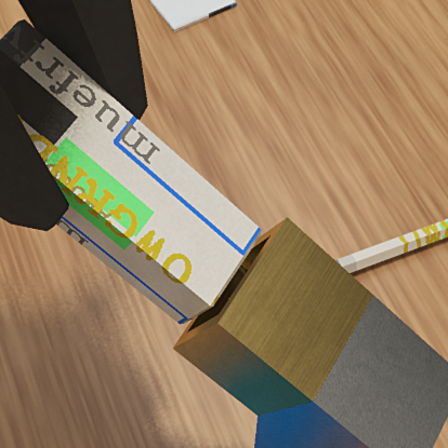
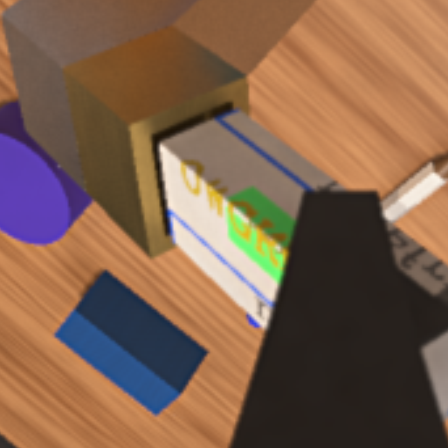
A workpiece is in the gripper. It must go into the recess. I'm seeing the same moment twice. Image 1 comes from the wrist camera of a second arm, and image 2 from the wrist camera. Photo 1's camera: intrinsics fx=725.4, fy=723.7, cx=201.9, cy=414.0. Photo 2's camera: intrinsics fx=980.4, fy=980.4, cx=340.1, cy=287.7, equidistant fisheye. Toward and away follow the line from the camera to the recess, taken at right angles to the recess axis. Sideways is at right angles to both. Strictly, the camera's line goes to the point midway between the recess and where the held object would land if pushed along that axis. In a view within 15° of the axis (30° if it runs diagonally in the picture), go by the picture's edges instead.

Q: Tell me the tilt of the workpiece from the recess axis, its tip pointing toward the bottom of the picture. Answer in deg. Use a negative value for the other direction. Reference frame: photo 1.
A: 0
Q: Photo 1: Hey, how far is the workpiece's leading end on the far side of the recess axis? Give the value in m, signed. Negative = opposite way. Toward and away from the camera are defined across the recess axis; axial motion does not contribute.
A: -0.0001
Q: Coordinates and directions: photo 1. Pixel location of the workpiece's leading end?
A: (222, 280)
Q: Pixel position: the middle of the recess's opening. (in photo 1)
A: (227, 285)
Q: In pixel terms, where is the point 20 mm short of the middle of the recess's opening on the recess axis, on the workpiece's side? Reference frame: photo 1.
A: (161, 229)
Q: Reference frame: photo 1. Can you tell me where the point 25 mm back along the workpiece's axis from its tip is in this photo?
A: (138, 209)
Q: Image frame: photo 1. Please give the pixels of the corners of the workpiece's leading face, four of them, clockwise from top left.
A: (230, 257), (260, 235), (213, 306), (185, 323)
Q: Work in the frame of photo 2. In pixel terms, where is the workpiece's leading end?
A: (202, 174)
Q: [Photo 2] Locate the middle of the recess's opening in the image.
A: (197, 169)
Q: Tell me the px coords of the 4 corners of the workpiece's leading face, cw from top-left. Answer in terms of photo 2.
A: (161, 142), (232, 111), (239, 202), (173, 234)
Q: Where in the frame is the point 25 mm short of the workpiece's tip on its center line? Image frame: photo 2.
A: (279, 239)
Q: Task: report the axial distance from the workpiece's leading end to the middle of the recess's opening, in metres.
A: 0.0018
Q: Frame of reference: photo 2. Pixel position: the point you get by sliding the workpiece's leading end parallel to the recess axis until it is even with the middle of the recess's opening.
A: (197, 169)
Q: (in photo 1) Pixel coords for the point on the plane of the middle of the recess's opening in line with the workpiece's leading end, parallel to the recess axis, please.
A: (227, 285)
